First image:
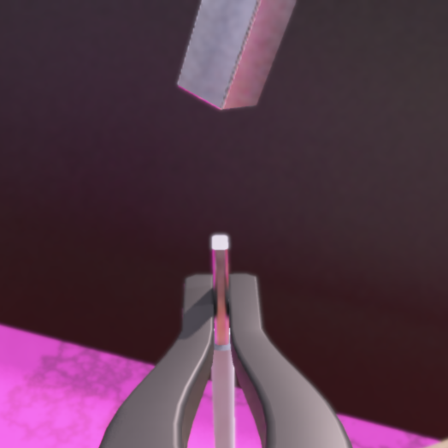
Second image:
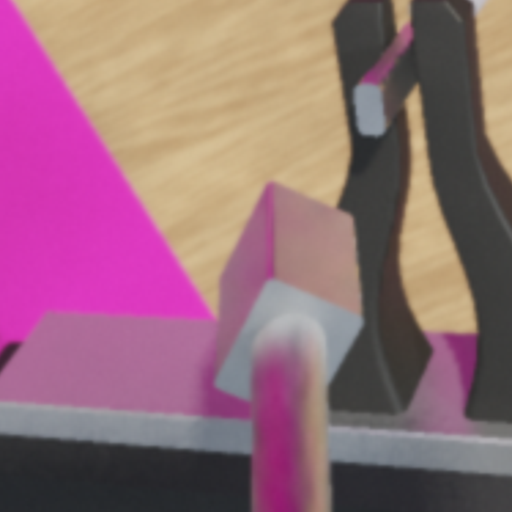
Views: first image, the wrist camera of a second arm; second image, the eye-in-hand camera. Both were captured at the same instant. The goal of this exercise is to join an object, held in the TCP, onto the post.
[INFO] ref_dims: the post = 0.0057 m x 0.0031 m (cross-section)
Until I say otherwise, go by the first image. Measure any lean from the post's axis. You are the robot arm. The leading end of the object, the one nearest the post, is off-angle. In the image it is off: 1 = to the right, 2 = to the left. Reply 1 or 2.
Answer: 2
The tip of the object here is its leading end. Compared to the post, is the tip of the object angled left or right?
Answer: Left.
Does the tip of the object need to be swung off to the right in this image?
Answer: Yes.
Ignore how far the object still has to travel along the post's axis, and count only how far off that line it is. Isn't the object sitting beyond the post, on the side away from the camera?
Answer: No
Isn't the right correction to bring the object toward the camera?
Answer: No
